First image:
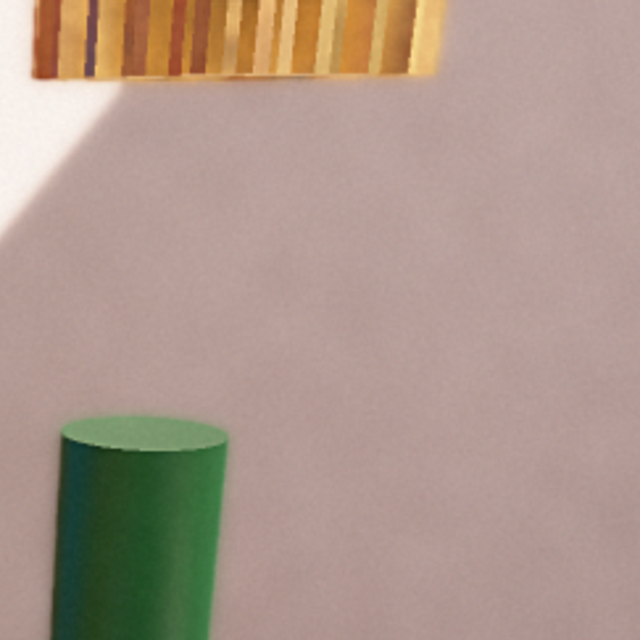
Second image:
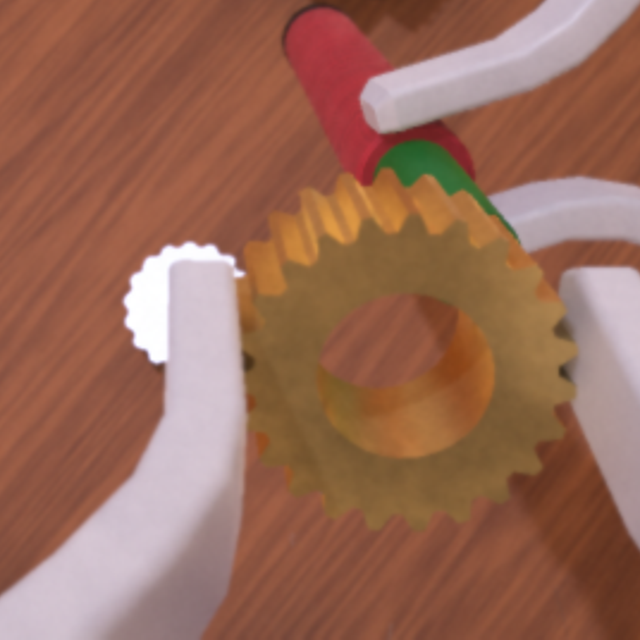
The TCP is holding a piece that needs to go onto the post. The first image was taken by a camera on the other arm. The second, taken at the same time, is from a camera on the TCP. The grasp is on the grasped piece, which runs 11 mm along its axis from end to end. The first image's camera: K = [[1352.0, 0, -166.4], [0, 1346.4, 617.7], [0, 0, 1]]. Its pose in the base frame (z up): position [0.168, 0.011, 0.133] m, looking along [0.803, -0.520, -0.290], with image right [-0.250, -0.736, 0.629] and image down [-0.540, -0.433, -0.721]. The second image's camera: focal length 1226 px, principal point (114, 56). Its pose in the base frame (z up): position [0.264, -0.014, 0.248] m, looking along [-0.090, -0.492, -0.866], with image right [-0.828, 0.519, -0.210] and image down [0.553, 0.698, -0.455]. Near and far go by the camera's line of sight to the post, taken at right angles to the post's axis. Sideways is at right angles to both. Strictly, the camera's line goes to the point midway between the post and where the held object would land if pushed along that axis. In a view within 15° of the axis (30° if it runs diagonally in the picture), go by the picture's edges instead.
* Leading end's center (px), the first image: (226, 79)
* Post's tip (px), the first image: (143, 431)
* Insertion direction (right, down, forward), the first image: [0.01, 0.94, 0.35]
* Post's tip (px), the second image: (469, 258)
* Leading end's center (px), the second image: (378, 315)
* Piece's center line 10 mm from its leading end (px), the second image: (401, 368)
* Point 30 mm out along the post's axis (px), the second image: (567, 401)
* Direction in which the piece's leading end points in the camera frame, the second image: [0.04, -0.19, 0.98]
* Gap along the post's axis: 20.2 mm
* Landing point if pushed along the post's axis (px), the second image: (344, 233)
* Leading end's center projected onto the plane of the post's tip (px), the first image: (197, 396)
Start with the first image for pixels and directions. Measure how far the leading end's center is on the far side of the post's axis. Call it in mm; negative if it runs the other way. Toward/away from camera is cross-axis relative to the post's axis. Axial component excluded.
12.0
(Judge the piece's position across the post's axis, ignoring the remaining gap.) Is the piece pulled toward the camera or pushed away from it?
pushed
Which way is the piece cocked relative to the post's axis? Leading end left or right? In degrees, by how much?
0°
